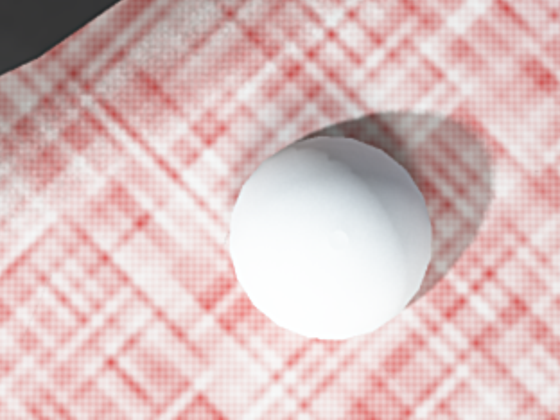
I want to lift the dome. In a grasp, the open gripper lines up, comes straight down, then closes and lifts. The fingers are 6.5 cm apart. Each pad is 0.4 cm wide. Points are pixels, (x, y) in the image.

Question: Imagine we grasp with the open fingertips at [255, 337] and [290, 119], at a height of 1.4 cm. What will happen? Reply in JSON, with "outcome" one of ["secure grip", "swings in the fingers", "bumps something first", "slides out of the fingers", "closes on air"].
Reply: {"outcome": "slides out of the fingers"}
